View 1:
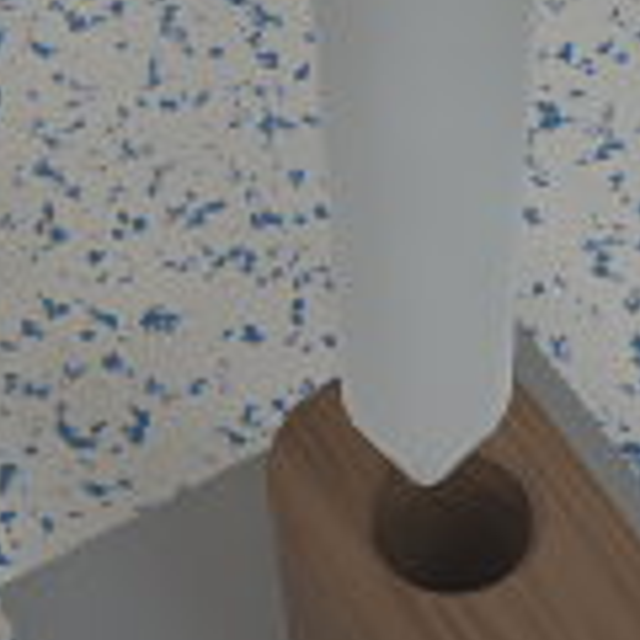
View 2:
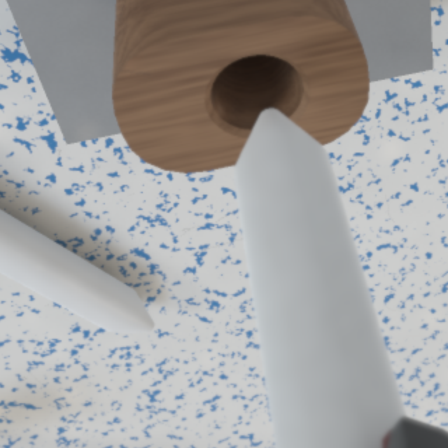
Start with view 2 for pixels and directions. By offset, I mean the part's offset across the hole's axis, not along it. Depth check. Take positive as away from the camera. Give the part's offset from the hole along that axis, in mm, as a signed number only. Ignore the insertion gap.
-2.1

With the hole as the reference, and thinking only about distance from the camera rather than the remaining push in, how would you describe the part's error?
Closer to the camera than the target

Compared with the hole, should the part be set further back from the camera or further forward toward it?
Further back

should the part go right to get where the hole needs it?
no

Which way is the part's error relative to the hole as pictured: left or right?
Right

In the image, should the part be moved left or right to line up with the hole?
Left
